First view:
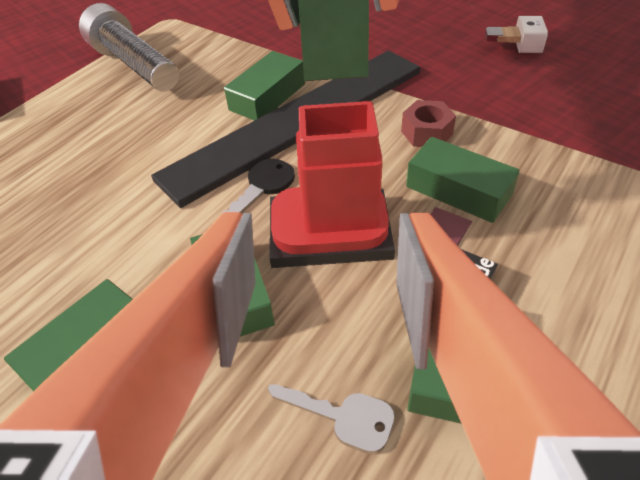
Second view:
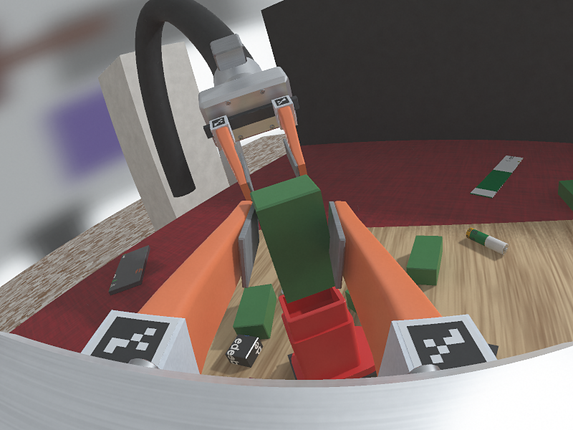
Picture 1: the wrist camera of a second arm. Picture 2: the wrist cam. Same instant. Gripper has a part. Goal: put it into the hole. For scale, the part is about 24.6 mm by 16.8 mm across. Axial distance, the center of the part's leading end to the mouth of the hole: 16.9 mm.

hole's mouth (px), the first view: (337, 119)
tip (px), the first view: (334, 70)
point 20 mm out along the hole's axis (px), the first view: (336, 76)
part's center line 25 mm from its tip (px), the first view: (332, 5)
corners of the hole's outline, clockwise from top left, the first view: (304, 108), (367, 104), (372, 131), (306, 136)
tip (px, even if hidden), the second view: (308, 283)
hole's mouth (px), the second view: (310, 298)
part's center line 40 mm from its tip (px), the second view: (288, 210)
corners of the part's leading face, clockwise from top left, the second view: (280, 281), (325, 265), (337, 285), (288, 303)
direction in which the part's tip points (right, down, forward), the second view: [0.22, 0.84, 0.50]
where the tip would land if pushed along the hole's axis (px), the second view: (315, 309)
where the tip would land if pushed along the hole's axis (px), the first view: (335, 106)

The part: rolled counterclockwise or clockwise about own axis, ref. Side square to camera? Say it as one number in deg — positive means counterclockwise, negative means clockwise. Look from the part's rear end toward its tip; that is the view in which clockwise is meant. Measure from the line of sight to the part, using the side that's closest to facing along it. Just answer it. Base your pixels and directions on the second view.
7

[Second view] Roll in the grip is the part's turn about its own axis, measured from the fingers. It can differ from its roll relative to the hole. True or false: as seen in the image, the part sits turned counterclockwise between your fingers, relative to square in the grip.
True

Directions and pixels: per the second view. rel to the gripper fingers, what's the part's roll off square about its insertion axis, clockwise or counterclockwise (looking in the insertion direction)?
counterclockwise

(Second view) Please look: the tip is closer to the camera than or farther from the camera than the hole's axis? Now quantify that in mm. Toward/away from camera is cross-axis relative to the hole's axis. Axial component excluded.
closer, 9.3 mm

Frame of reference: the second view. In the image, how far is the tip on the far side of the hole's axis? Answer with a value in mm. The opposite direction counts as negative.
-9.3

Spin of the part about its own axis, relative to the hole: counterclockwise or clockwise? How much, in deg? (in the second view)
0°

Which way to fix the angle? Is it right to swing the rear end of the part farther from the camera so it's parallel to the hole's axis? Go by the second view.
yes
